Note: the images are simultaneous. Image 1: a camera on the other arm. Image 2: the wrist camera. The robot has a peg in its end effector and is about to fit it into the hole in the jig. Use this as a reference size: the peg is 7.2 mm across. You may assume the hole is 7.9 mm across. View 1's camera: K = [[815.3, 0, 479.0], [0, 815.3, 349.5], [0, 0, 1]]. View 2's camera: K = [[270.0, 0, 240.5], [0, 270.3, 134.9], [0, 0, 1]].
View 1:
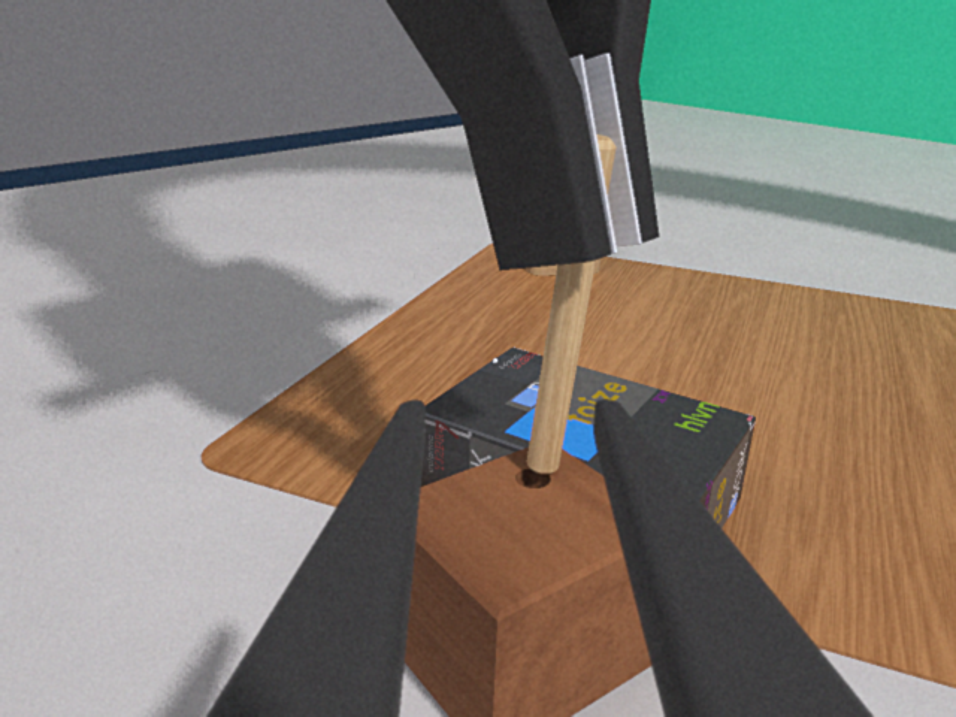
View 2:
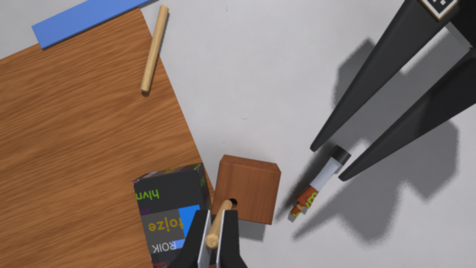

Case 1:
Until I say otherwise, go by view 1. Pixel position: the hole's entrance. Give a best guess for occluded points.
(533, 478)
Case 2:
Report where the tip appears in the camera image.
(542, 468)
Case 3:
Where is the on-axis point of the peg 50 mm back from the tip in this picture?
(577, 259)
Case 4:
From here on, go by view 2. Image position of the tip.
(227, 204)
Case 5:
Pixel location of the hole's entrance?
(232, 203)
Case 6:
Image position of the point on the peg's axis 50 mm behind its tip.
(218, 226)
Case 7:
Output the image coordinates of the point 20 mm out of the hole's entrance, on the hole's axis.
(230, 212)
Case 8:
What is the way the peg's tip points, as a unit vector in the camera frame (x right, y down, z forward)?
[0.05, 0.01, 1.00]
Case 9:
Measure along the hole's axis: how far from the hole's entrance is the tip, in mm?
0.8 mm
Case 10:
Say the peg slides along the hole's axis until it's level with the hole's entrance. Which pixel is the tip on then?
(227, 203)
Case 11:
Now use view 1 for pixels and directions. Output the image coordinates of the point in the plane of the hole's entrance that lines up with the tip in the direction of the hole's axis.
(541, 471)
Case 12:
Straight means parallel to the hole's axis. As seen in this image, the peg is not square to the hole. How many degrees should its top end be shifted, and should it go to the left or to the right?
4.6 degrees, to the left
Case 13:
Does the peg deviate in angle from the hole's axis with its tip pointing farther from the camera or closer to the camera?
farther
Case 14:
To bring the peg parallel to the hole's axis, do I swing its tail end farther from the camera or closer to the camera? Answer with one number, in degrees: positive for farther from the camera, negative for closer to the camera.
2.0
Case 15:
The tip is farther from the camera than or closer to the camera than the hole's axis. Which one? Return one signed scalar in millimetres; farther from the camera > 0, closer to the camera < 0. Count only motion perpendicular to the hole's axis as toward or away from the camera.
3.2
